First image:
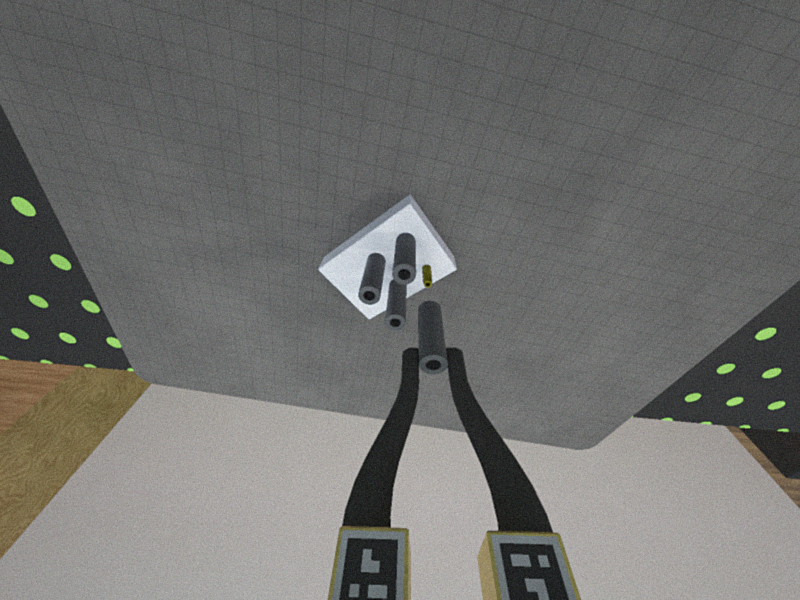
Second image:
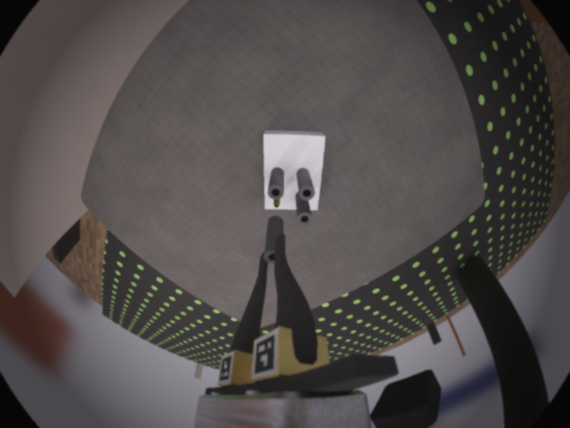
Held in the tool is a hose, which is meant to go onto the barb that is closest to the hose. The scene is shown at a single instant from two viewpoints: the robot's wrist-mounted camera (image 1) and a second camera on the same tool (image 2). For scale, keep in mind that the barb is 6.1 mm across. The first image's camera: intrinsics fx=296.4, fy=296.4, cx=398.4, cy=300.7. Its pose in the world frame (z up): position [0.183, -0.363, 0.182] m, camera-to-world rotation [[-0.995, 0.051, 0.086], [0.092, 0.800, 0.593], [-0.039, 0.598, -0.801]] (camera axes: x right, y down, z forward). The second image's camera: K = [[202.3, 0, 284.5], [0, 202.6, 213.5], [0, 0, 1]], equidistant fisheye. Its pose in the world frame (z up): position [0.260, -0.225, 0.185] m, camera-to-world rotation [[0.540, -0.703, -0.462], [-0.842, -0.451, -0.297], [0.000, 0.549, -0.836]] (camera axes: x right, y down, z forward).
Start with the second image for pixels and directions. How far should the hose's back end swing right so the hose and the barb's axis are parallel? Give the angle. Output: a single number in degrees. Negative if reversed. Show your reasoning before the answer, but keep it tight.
Leading end at (275, 221)
30 mm back along its center line: (273, 249)
If it were straight, that would be at (273, 249)
The difference has a component of 0.0 px right
At about 1.56 px/mm, that's 0.0 / 1.56 = 0.0 mm
Its back end leans asin(0.0 / 30) = 0° that way
So: 0
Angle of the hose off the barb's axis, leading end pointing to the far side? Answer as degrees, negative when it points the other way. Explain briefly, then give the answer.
If it were straight, the hose would be seen about 36° from end-on
It's seen about 36° from end-on
Its back end leans 36 - 36 = 0°
So: 0
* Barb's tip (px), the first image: (427, 284)
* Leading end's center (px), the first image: (429, 309)
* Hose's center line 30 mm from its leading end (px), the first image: (432, 352)
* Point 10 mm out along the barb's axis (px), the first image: (428, 294)
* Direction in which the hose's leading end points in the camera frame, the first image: [0.04, -0.60, 0.80]
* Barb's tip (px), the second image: (276, 205)
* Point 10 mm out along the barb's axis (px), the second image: (276, 212)
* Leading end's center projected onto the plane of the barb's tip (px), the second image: (276, 205)
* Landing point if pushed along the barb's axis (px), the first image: (427, 284)
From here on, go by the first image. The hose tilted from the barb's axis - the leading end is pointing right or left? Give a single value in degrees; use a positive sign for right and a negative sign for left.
0
